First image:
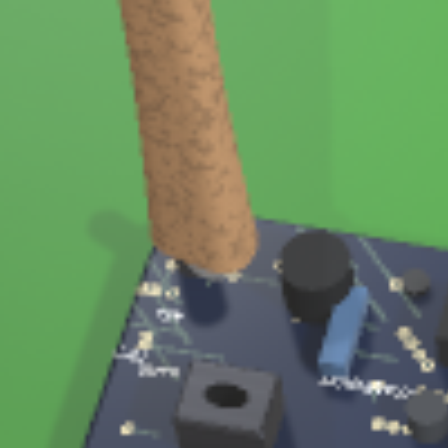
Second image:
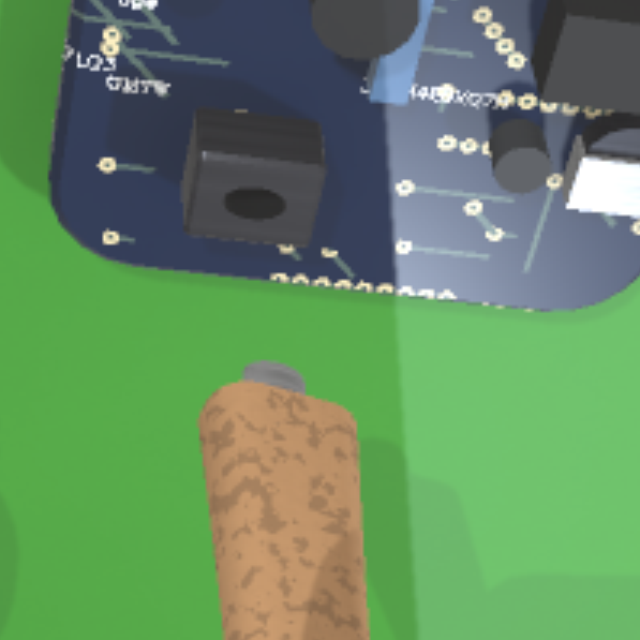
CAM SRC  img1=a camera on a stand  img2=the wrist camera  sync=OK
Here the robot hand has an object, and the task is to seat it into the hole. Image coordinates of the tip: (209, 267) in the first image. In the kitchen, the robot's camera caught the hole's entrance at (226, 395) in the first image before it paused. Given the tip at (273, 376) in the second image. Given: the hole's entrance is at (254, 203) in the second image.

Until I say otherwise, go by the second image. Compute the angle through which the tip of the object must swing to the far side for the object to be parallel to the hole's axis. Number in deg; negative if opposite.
0.0
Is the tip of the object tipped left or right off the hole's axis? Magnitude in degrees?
Left, 0.4 degrees
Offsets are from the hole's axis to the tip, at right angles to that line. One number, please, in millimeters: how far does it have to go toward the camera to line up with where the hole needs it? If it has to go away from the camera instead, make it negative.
-1.5 mm
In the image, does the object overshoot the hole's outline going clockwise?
Yes.
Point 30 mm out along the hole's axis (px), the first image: (195, 229)
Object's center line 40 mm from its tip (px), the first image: (166, 15)
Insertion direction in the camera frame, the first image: [0.03, 0.59, 0.80]
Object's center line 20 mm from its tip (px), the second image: (292, 590)
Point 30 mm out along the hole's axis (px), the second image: (276, 480)
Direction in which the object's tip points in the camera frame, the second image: [-0.09, -0.68, 0.73]
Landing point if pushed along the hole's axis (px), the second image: (258, 187)
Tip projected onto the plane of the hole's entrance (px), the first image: (230, 383)
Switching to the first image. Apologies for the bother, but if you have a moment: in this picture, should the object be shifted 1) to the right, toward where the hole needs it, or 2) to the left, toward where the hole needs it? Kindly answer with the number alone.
2
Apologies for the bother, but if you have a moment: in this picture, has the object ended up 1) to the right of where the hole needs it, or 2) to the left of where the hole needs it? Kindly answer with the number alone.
1
